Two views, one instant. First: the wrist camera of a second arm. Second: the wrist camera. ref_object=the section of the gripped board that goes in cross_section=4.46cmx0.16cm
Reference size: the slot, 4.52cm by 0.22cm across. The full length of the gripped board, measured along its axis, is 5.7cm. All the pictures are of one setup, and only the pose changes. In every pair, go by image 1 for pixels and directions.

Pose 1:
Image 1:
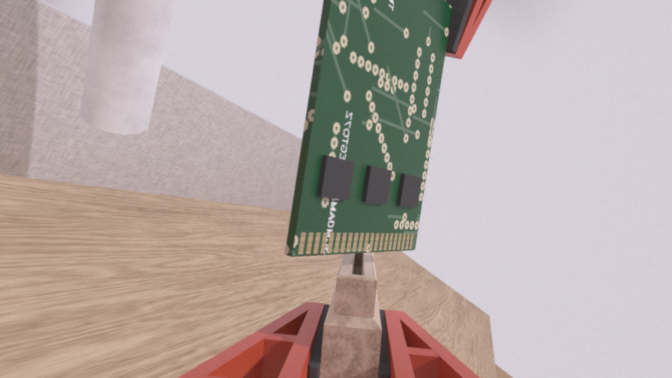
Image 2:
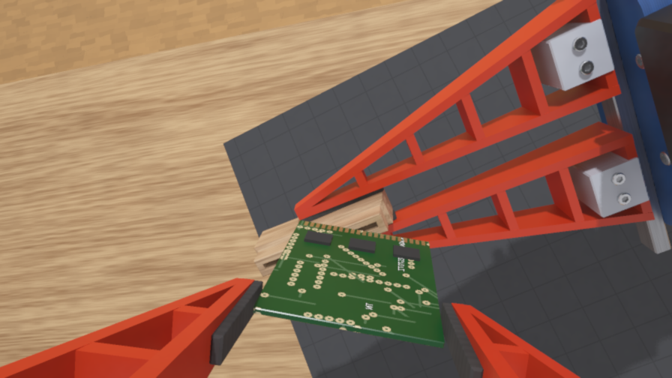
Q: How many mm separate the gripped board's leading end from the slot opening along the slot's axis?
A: 3.6 mm

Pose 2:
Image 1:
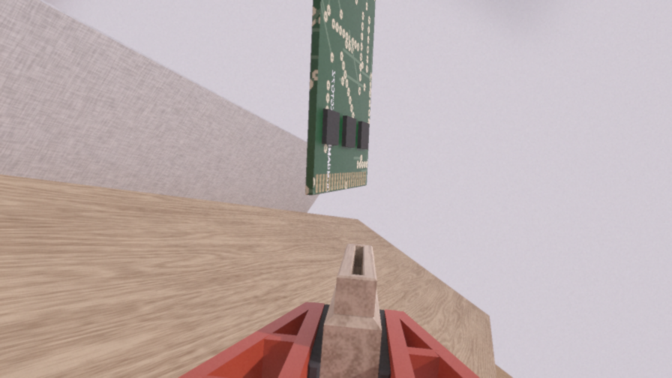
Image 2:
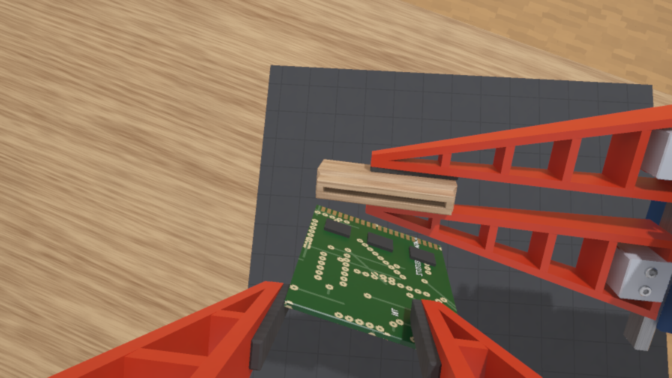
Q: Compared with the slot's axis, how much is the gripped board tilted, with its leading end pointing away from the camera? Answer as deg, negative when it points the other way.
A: 3
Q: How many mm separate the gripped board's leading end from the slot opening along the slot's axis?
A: 15.5 mm

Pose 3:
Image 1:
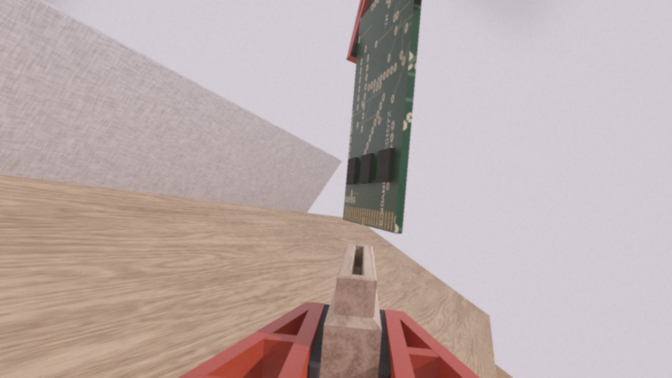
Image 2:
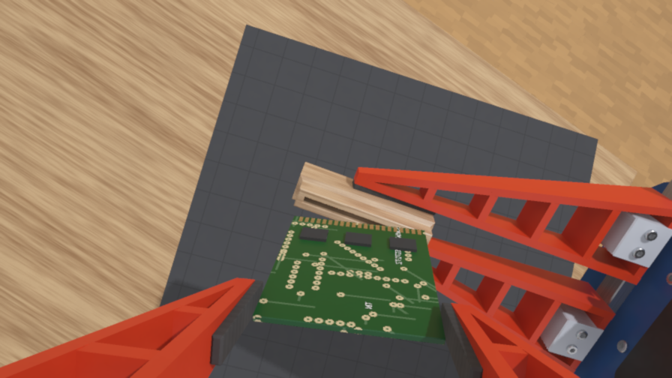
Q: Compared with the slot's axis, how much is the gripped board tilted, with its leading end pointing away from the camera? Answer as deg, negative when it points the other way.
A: -2
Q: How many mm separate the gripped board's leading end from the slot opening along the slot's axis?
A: 7.4 mm
